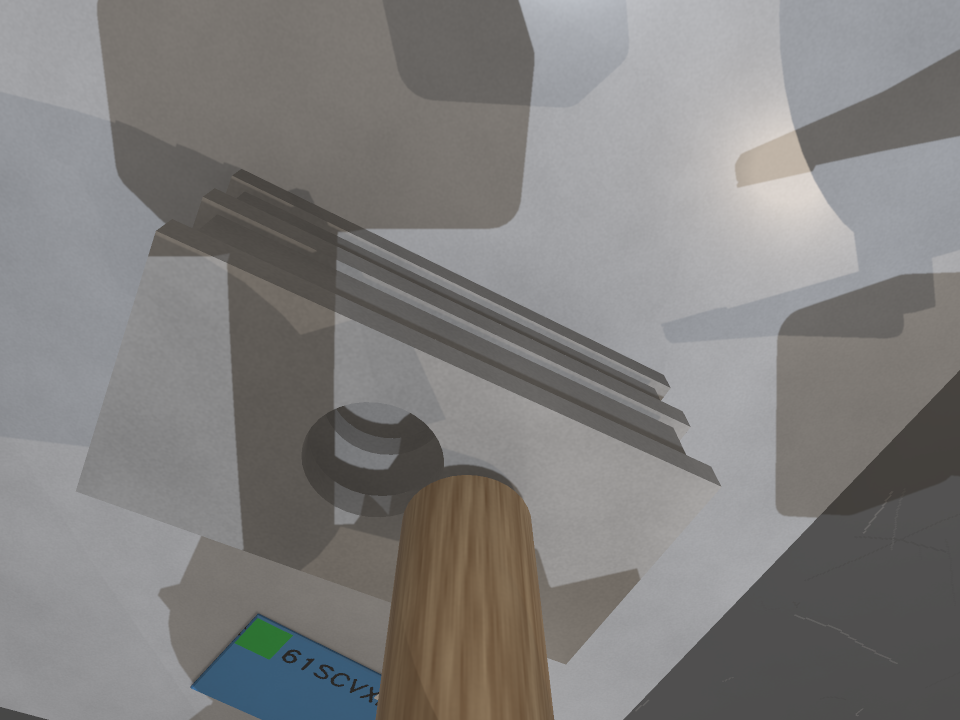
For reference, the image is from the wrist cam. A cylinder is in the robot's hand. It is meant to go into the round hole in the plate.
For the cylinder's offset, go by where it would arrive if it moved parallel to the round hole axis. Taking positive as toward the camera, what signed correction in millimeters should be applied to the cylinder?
+9.8 mm
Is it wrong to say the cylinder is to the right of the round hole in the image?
No
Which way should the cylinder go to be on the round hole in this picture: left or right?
left
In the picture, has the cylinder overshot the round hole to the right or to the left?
It has overshot to the right.
